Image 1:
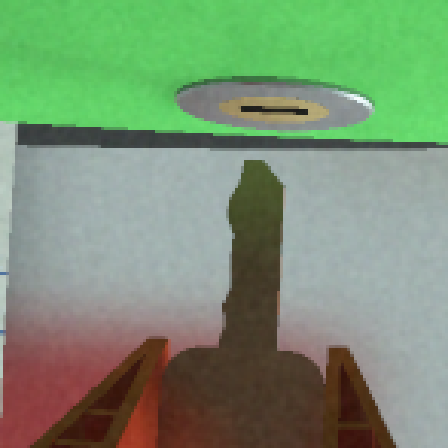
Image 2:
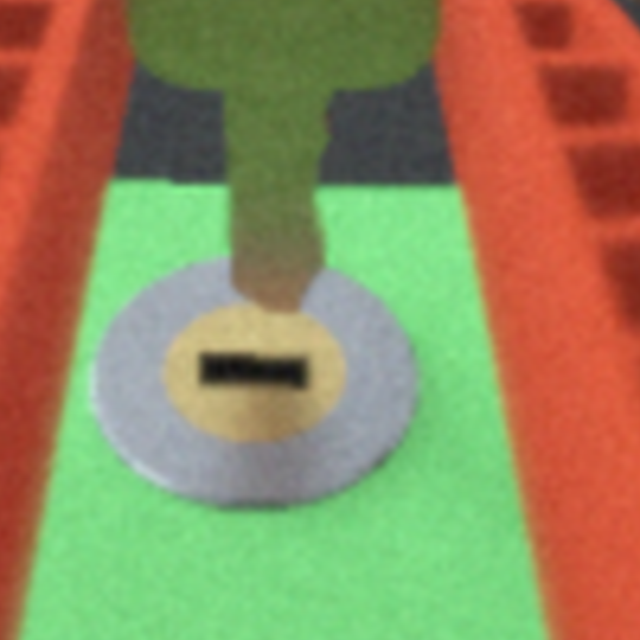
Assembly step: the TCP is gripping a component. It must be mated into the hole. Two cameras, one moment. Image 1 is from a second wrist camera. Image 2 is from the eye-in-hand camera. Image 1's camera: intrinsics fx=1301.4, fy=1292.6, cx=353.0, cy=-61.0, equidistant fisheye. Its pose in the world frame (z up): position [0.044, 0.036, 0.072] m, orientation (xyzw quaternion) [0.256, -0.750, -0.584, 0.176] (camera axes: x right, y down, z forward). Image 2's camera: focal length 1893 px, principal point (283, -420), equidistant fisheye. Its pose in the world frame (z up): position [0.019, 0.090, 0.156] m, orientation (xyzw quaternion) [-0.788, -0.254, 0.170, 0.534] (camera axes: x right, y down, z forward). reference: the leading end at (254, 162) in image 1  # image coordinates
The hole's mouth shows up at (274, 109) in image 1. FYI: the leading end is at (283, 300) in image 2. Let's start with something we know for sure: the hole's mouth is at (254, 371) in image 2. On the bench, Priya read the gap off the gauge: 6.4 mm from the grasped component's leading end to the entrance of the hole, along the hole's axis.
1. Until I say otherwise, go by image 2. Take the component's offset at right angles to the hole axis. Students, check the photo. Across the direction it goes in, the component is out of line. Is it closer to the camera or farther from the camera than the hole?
Farther
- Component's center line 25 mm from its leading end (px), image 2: (283, 55)
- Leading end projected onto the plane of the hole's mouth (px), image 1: (257, 112)
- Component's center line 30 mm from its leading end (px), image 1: (243, 401)

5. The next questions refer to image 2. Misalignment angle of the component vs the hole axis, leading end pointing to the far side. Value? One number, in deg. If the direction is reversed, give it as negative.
0.0
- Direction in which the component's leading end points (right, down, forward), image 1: [0.03, -0.93, 0.36]

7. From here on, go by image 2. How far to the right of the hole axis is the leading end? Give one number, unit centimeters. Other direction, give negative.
0.22
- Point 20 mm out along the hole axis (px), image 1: (266, 268)
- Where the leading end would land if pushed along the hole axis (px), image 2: (283, 353)
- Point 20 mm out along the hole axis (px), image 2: (251, 193)
